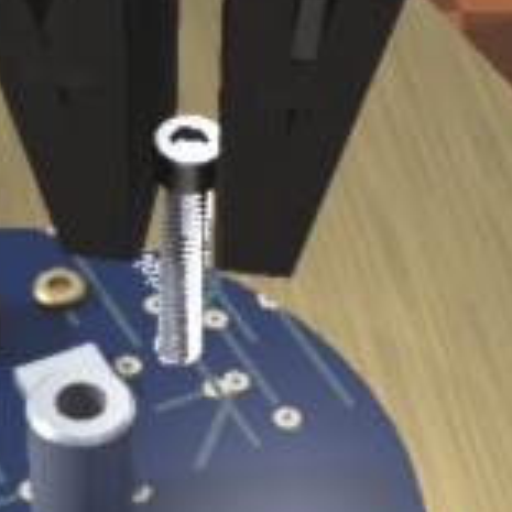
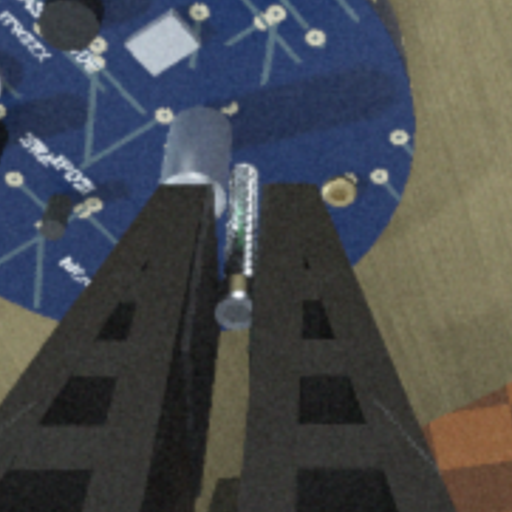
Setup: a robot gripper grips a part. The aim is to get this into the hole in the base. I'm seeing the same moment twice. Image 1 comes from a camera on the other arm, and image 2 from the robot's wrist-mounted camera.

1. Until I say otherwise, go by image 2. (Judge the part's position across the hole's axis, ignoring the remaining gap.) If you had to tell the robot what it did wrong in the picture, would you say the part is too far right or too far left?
I'd say it's too far right.

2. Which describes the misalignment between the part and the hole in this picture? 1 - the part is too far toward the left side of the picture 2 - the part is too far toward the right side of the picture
2

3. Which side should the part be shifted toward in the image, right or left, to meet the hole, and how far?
Left, 5.2 mm

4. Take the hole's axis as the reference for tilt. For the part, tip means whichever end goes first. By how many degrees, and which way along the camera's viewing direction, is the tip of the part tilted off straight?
2° toward the camera

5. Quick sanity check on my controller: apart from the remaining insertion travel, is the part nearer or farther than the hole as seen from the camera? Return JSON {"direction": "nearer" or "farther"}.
{"direction": "nearer"}

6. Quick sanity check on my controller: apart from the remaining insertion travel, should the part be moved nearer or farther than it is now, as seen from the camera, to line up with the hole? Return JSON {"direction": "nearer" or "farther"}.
{"direction": "farther"}

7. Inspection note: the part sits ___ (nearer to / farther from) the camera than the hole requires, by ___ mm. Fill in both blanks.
Nearer to, 5.4 mm
